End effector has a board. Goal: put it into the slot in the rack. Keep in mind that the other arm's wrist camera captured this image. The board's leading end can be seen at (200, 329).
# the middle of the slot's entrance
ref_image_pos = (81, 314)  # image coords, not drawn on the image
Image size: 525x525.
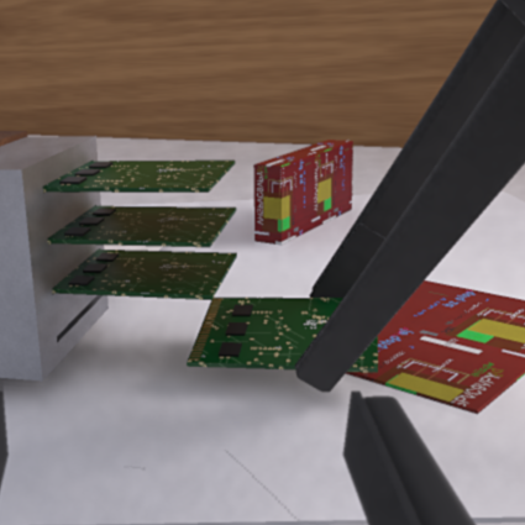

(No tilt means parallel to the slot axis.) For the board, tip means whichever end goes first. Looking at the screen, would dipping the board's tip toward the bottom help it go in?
No

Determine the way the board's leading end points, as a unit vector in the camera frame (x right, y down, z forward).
[-0.96, 0.01, 0.29]

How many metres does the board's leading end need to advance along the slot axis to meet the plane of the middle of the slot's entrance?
0.0446 m

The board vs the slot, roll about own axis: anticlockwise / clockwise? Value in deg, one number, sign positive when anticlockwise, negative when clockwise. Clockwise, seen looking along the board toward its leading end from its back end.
7

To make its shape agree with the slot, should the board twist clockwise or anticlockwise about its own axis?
clockwise

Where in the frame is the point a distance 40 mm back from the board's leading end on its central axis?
(315, 331)

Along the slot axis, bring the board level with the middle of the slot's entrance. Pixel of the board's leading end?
(82, 322)

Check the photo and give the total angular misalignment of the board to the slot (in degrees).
2 degrees
